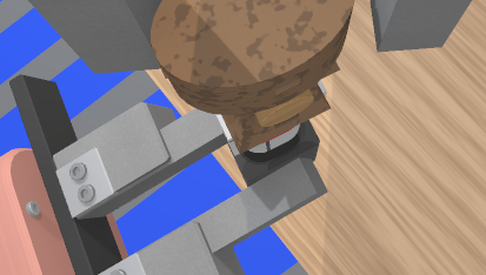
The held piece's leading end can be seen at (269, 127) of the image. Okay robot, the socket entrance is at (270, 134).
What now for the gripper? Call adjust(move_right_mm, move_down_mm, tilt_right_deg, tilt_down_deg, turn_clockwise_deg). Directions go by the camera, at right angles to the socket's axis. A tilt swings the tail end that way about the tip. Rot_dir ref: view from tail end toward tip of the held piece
adjust(0.2, -0.5, 0, 0, 0)
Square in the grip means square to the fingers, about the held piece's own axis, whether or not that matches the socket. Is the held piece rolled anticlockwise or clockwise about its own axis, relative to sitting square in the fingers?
Anticlockwise
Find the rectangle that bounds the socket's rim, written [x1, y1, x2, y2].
[239, 107, 302, 161]
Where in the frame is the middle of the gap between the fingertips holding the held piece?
(268, 21)
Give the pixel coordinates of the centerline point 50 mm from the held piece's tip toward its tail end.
(263, 76)
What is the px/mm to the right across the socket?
3.2
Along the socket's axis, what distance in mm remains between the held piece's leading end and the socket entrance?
Can't tell exactly from nearly end-on: about 0 to 14 mm. A side view would help.
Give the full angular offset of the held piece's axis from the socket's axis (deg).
0°
